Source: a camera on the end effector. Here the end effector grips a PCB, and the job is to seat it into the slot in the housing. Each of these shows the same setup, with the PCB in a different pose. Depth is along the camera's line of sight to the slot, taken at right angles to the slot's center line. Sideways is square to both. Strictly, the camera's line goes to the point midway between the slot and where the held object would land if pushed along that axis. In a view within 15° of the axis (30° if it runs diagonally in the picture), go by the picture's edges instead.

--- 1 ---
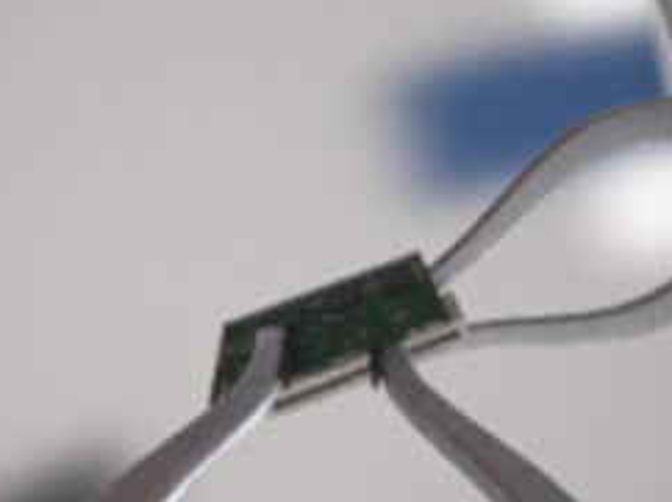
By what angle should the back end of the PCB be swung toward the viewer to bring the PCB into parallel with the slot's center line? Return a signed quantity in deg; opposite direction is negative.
2
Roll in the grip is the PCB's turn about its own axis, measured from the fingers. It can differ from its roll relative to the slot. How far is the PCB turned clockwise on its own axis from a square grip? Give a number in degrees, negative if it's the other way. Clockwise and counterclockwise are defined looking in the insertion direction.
-21
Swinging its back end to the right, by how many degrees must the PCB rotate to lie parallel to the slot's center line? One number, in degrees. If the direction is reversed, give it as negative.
-1
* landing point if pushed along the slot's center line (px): [320, 288]

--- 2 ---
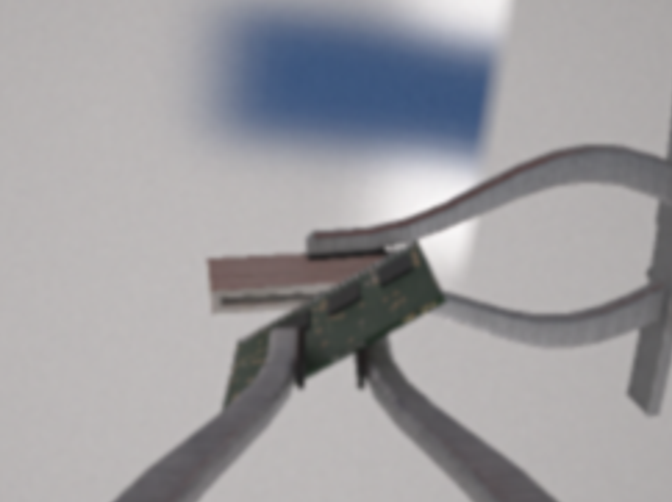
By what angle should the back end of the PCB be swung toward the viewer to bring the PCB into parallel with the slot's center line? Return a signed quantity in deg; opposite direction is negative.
-9
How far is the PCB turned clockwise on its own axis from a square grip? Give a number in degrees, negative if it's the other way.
-31
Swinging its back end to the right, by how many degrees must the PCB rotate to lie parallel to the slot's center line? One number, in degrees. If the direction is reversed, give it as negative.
6
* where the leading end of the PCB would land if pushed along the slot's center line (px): [321, 278]

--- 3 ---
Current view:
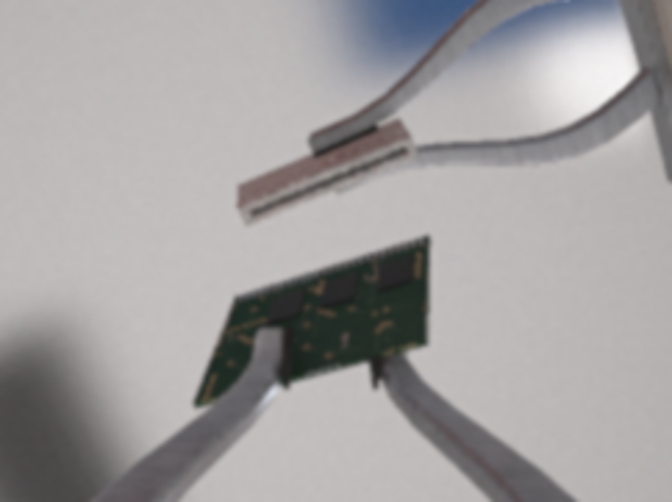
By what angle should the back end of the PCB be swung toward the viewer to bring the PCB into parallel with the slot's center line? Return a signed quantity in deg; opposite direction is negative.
2
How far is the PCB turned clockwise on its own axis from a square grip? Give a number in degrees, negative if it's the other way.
-23
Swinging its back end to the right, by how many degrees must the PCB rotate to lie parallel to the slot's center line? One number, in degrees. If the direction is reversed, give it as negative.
12
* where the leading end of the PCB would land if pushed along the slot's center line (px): [313, 187]

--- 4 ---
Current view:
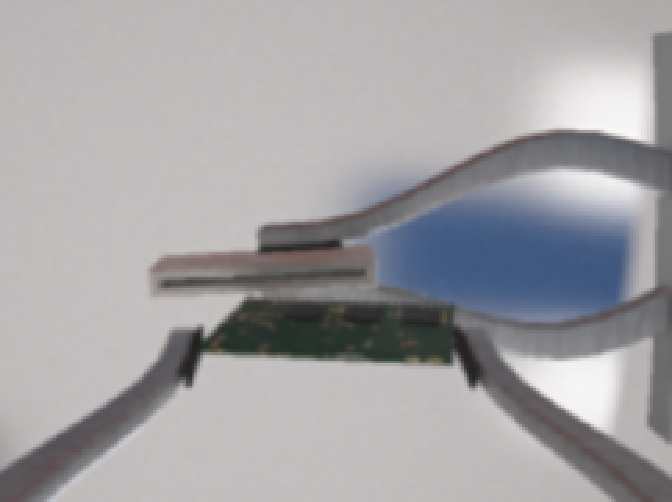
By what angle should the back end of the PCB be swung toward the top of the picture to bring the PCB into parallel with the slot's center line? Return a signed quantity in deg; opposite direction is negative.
1
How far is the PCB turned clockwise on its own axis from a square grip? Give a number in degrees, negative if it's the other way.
0
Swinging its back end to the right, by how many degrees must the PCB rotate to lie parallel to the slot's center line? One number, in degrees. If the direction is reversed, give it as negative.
9
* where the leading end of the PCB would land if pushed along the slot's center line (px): [349, 298]

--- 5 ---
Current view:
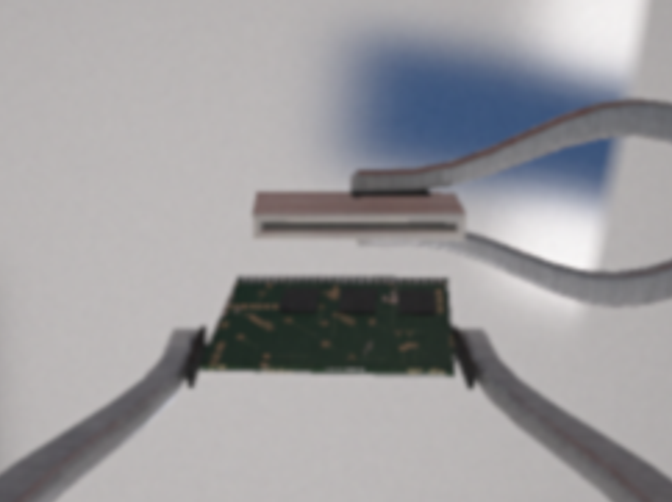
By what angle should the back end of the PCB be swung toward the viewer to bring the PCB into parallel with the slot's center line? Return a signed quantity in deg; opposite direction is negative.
2
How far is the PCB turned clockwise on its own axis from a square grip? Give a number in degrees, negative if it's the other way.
-2
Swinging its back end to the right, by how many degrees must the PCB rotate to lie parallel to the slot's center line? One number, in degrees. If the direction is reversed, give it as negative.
6
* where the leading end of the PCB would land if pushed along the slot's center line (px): [339, 247]

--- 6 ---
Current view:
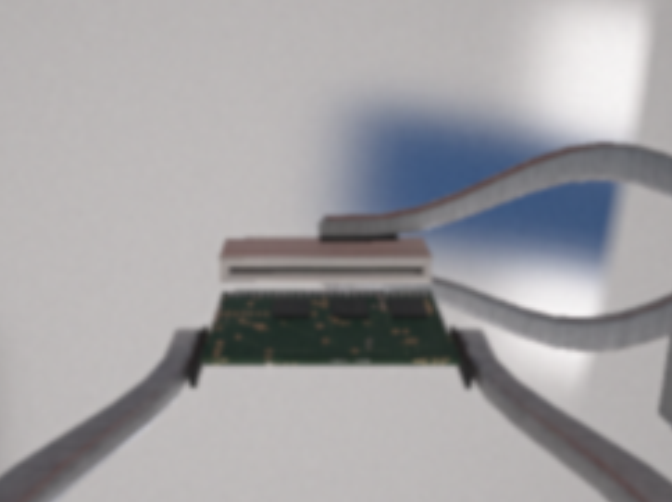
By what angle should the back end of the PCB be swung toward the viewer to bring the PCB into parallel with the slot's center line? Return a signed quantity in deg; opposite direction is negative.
0
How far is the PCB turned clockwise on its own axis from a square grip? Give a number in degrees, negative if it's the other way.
0
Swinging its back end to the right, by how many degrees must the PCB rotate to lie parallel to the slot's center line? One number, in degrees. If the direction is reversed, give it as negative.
0
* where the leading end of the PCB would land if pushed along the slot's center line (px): [325, 270]

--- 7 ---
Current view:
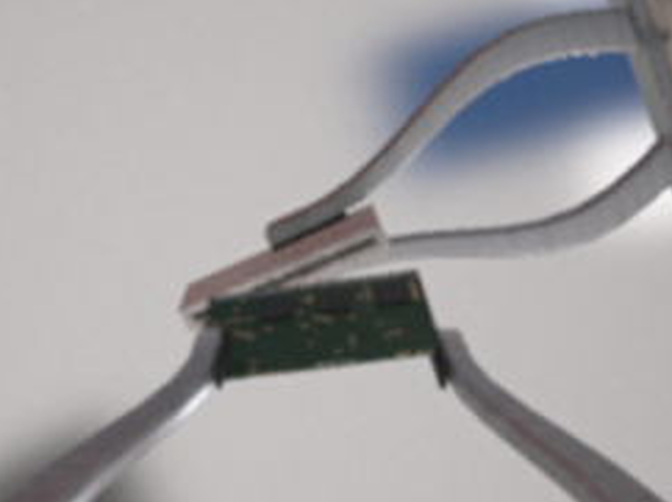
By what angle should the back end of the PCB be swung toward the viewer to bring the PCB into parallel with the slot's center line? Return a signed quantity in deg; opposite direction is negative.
2
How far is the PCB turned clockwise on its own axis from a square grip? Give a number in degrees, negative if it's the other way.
-8
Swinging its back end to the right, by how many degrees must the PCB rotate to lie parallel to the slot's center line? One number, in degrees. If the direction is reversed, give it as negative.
0
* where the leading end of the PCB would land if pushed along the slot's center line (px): [312, 270]

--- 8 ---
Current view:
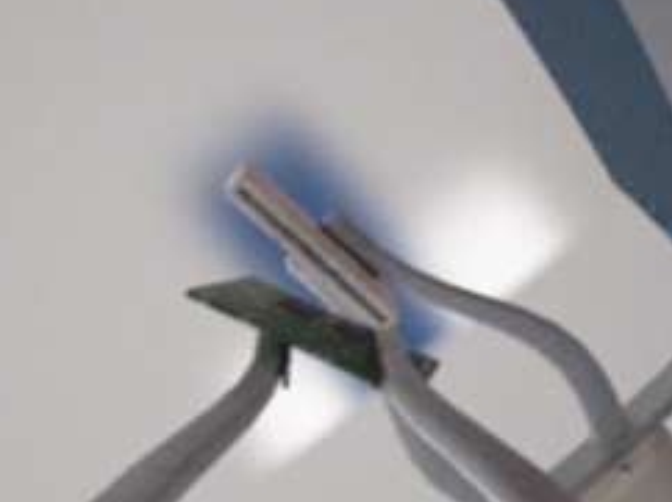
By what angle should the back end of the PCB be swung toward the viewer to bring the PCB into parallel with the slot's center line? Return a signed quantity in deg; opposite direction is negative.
-14
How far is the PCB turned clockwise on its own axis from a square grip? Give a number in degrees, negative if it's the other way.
23
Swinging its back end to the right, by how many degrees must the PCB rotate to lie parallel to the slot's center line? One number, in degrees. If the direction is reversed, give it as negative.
13
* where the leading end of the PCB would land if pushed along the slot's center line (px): [343, 298]
